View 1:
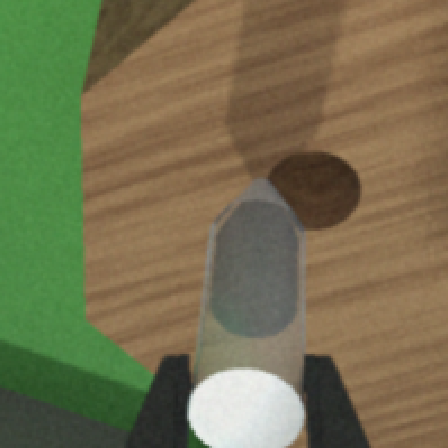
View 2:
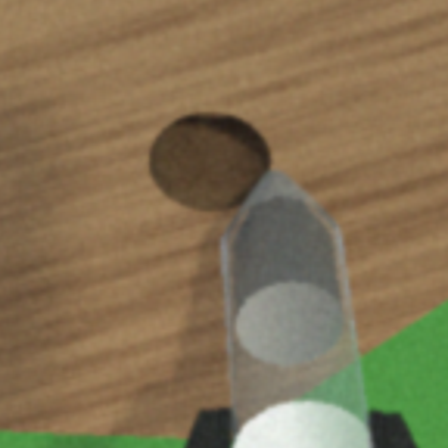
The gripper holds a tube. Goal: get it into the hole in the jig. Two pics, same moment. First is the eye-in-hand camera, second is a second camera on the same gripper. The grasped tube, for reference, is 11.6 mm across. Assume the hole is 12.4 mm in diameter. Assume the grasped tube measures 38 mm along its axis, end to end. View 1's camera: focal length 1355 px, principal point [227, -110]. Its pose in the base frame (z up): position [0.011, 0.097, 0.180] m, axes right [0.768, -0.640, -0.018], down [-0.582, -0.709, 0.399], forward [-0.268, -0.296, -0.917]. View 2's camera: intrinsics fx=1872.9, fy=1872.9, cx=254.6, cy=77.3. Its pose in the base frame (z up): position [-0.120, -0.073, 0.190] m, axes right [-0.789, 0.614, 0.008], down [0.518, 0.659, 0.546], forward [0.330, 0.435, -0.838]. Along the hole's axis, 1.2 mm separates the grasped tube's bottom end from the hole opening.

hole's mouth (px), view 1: [312, 191]
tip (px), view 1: [261, 187]
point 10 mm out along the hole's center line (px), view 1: [316, 241]
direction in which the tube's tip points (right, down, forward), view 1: [0.06, -0.40, 0.92]
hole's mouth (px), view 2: [210, 162]
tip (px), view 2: [275, 181]
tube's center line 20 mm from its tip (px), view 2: [288, 311]
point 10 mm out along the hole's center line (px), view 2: [208, 223]
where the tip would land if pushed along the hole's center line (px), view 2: [275, 174]
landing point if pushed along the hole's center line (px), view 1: [261, 182]

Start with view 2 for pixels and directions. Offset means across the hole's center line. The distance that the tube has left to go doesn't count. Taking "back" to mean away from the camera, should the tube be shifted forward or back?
forward

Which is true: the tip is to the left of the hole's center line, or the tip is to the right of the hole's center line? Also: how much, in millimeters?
right, 6.5 mm

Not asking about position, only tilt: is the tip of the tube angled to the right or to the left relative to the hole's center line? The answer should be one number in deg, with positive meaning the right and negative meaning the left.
-2.6
